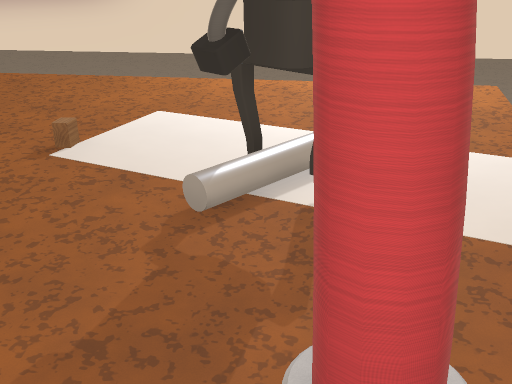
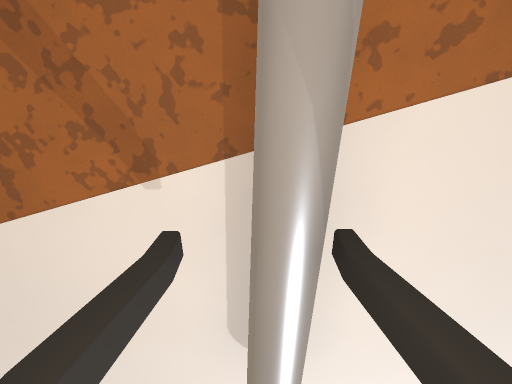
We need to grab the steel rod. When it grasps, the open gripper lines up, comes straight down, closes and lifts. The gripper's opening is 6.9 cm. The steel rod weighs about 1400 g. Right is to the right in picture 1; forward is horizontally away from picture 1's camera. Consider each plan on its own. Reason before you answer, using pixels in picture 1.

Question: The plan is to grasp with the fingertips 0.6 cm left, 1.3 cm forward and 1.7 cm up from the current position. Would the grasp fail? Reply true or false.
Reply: Open fingertips: (252, 134) and (306, 149)
Their height above the table: 3.8 cm
Way in: clear.
Between the pads: nothing. They close 0.4 cm short of it.
Answer: true

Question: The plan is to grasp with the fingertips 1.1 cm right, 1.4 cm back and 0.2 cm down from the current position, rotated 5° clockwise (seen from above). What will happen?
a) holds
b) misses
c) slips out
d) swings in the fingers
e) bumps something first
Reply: Open fingertips: (272, 161) and (325, 180)
Their height above the table: 1.9 cm
Way in: a finger hits the steel rod at (276, 145).
Answer: e

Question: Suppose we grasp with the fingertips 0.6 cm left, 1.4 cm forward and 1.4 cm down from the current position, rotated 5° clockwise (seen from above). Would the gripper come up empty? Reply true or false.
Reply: Open fingertips: (254, 163) and (303, 181)
Their height above the table: 0.7 cm
Way in: clear.
The fingers overlap it by 2.7 cm from their tips.
Width at the pads: 3.3 cm
Once gripped, the pads press on it head-on.
Weight: about 1400 g
Center of mass: (277, 162), 0.2 cm horizontally from the middle of where it's gripped
The pads can hold that.
Answer: false
